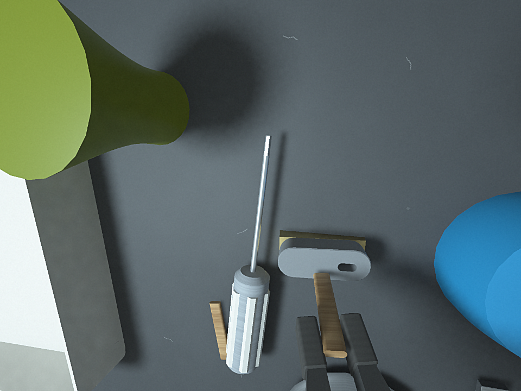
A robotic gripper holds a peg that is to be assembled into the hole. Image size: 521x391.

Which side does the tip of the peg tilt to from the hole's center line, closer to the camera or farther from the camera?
Closer
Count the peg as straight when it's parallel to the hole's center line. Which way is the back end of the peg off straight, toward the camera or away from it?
Away from the camera, by 8.1°.
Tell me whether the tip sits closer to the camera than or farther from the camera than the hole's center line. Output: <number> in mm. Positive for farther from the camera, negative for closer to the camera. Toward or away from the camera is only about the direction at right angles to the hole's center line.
0.1
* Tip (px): (321, 275)
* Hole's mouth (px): (347, 267)
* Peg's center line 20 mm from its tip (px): (326, 306)
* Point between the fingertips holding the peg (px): (326, 321)
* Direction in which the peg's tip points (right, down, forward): [0.11, -0.34, 0.94]
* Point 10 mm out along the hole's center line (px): (351, 278)
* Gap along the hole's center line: 2.3 mm
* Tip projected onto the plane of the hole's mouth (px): (320, 273)
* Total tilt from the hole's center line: 8.2°
